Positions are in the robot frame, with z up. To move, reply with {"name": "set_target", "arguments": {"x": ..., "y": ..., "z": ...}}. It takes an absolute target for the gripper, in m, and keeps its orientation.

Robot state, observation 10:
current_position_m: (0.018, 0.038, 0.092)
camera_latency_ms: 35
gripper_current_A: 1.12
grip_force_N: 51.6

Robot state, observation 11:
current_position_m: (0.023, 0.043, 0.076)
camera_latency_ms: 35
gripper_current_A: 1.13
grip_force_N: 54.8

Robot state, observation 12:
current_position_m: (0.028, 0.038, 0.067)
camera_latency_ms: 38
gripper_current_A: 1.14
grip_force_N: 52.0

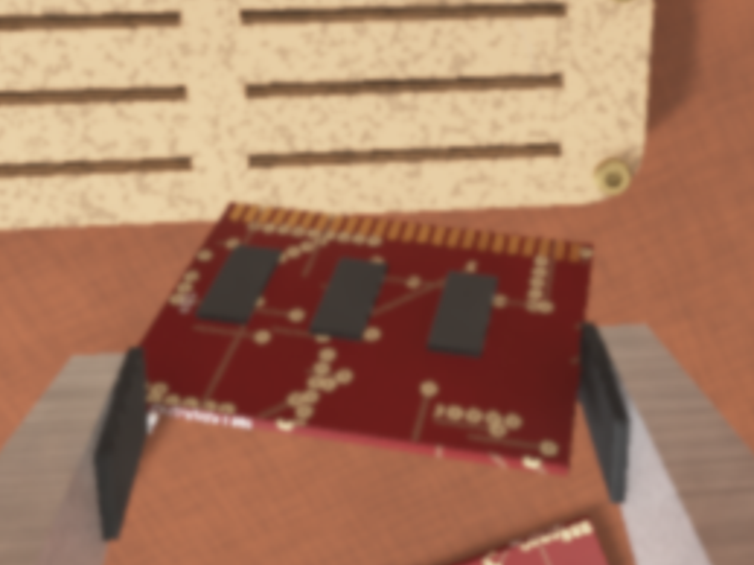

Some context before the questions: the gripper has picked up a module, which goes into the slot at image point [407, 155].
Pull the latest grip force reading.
52.0 N

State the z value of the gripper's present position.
0.067 m

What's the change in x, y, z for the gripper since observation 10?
(0.010, 0.000, -0.025)

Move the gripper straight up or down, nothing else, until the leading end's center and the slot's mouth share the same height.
{"name": "set_target", "arguments": {"x": 0.028, "y": 0.038, "z": 0.037}}
